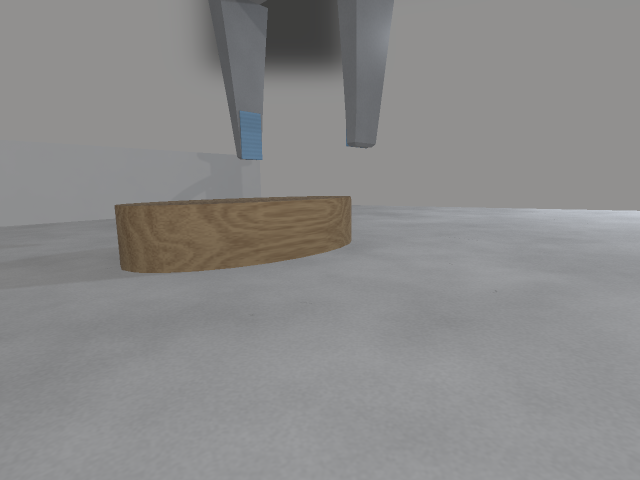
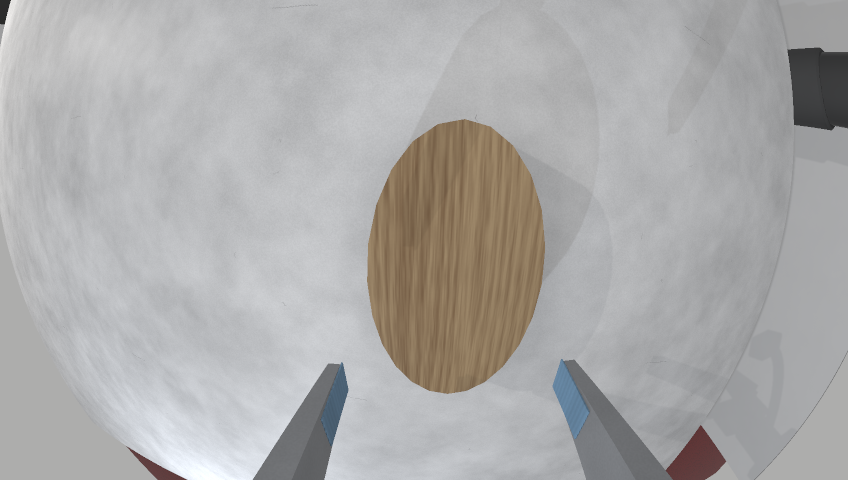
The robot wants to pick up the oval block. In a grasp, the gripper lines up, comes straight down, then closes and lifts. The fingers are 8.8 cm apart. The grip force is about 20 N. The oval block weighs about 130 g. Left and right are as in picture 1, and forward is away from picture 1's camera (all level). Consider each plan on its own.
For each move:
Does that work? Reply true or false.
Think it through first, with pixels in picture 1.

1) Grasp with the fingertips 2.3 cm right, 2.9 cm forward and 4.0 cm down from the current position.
Open fingertips: (292, 215) and (390, 221)
Their height above the table: 1.2 cm
Way in: clear.
The fingers overlap it by 1.5 cm from their tips.
They meet a corner or a slope.
That's too steep for friction to hold.
Answer: false

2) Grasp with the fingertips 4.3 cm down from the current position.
Open fingertips: (255, 223) and (356, 233)
Their height above the table: 0.9 cm
Way in: clear.
The fingers overlap it by 1.8 cm from their tips.
Width at the pads: 6.9 cm
Once gripped, the pads press on it about 15° from head-on.
Weight: about 130 g
Center of mass: (254, 224), 3.1 cm horizontally from the middle of where it's gripped
The pads can hold that.
Answer: true

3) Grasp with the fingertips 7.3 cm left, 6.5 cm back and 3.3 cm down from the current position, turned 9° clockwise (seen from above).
Open fingertips: (102, 218) and (135, 233)
Their height above the table: 1.9 cm
Way in: clear.
The fingers overlap it by 0.8 cm from their tips.
They meet a corner or a slope.
That's too steep for friction to hold.
Answer: false
